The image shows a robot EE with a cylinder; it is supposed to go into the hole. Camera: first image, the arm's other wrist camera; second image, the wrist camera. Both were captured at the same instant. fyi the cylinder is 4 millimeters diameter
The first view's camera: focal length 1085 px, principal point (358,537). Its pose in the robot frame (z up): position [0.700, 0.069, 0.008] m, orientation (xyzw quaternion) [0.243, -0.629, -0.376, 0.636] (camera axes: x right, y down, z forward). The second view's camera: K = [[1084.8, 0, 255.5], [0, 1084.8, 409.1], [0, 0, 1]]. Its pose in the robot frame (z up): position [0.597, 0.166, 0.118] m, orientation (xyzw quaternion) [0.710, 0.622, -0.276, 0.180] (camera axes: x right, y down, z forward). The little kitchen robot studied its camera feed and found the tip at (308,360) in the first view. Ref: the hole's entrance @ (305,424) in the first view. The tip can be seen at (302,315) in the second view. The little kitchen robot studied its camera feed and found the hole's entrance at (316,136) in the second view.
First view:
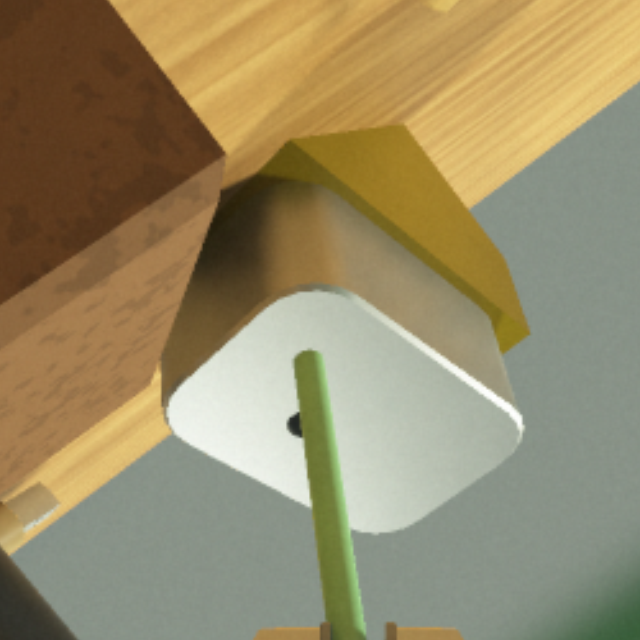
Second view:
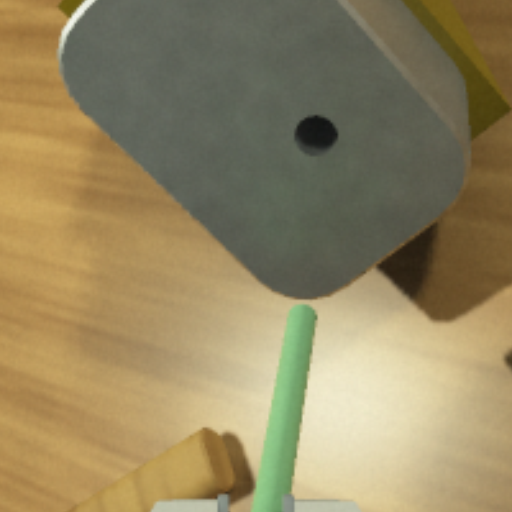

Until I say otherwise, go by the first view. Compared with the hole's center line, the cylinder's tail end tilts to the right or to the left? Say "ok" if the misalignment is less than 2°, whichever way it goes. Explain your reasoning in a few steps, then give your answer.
Tip at (308,360)
30 mm back along its center line: (334,544)
If it were straight, that would be at (336,544)
The difference has a component of 2.7 px to the left
At about 8.93 px/mm, that's 2.7 / 8.93 = 0.3 mm
Its tail end leans asin(0.3 / 30) = 1° that way, so its tip points to the right
=> ok
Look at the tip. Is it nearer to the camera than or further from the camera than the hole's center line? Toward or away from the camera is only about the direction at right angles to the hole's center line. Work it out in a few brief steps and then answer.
The first view: tip at (308,360), hole at (305,424)
The second view: tip at (302,315), hole at (316,136)
Let g be the gap along the axis, d the offset away from the first view's camera, and s the offset to the right in the first view
s ≈ 1.7 mm
In the first view it looks -8.1 mm out along the axis: 0.73 g + 0.69 d = -8.1
In the second view it looks 23.7 mm out along the axis: 0.41 g - 0.89 d + 0.22 s = 23.7
Solving: g = 9.5 mm, d = -21.8 mm
=> Nearer
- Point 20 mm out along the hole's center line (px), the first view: (320,528)
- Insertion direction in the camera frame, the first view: [-0.13, -0.79, 0.60]
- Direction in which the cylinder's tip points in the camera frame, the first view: [-0.12, -0.79, 0.60]
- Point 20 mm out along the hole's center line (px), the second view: (300,205)
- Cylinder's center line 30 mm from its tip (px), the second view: (279,454)
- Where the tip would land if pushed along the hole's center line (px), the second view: (309,279)
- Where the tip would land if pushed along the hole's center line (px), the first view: (300,311)
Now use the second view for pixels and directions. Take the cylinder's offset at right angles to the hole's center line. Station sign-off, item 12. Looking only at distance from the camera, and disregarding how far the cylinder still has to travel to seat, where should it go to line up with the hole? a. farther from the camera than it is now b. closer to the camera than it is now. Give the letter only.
b
